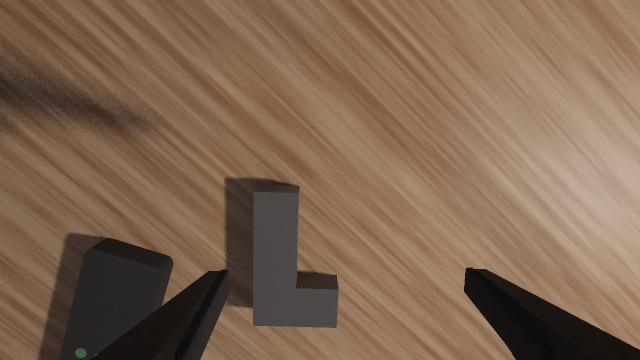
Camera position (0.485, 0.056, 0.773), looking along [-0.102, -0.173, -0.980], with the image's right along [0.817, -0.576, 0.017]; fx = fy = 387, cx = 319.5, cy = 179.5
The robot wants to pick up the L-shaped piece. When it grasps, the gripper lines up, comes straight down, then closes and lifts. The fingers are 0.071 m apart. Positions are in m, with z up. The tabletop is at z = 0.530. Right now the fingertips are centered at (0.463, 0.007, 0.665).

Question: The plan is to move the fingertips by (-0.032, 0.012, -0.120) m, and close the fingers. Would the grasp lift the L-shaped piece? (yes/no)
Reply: yes

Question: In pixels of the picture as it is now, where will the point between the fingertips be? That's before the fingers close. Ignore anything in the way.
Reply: (276, 204)

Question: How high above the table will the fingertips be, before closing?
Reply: 0.015 m
